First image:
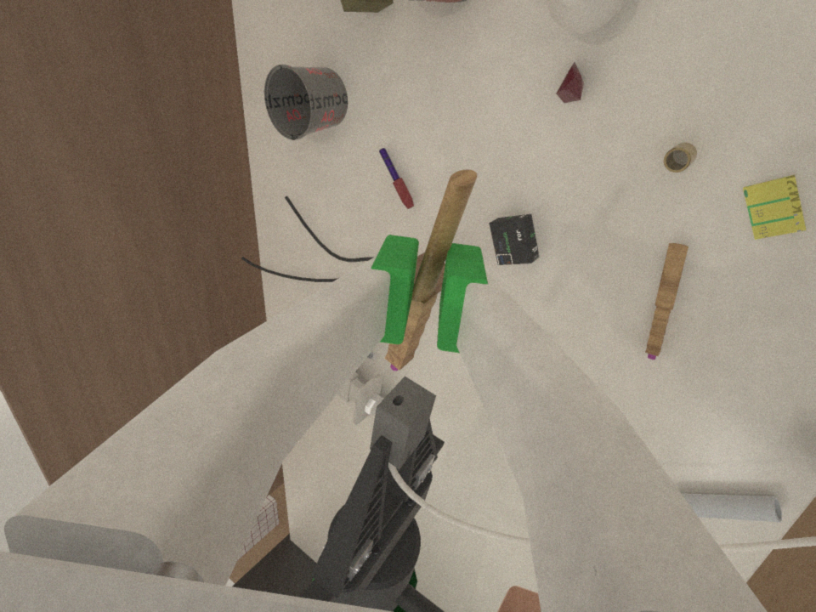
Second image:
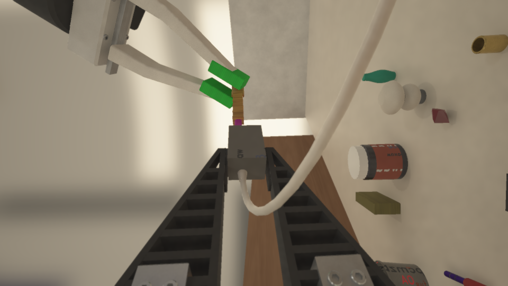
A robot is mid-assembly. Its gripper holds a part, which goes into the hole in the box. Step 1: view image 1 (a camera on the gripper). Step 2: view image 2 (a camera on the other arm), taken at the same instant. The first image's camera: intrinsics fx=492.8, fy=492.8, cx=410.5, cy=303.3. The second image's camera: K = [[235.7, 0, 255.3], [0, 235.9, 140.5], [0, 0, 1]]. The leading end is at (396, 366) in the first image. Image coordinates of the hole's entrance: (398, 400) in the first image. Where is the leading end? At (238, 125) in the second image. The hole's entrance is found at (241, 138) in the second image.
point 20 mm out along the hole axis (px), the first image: (404, 370)
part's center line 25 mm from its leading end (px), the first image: (410, 325)
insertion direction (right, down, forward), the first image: [-0.14, 0.73, 0.67]
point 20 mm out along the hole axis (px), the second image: (240, 123)
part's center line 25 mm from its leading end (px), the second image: (238, 107)
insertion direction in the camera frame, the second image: [0.07, 0.59, -0.81]
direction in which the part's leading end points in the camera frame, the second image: [0.06, 0.67, -0.74]
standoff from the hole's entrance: 22.1 mm
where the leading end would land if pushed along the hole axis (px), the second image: (238, 142)
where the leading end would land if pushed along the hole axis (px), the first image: (389, 399)
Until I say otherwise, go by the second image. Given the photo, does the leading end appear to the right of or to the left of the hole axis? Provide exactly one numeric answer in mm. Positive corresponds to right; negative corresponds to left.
-2.0
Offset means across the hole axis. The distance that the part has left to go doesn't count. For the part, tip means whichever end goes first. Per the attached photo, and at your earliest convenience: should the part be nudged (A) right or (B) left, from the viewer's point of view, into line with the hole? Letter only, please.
A
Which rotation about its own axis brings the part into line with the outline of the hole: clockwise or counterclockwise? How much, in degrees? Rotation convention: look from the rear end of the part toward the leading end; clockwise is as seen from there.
4° counterclockwise
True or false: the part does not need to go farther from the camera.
True
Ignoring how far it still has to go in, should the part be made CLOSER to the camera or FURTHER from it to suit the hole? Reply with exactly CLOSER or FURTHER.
CLOSER
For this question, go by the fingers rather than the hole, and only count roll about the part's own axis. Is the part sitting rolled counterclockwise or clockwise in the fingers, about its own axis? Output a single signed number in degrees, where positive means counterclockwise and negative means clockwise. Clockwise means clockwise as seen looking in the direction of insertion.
-31
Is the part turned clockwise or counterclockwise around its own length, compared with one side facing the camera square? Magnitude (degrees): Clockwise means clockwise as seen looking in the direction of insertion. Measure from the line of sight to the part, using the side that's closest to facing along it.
Can't tell exactly from this view: somewhere between 30° clockwise and 6° counterclockwise. I'd look again from closer, or from another side.
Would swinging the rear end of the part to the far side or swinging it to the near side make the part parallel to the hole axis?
far side
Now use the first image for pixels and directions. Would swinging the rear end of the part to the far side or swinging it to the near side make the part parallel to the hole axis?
far side
